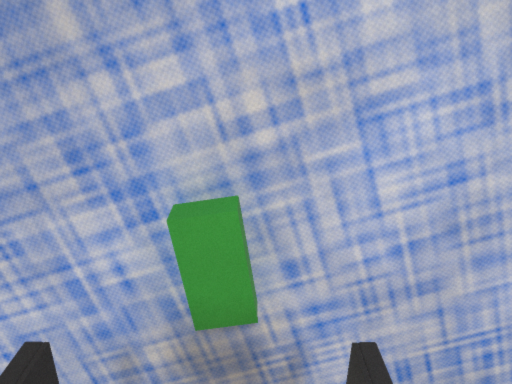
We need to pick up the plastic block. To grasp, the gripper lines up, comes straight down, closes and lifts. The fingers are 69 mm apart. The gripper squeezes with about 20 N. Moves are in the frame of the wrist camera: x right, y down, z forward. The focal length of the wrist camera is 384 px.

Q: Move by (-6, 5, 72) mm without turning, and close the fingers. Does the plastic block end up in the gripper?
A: Yes

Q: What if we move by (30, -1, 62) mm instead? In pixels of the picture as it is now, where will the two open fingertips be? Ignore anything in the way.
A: (213, 299) and (385, 300)

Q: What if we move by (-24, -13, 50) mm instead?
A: (62, 275) and (249, 276)
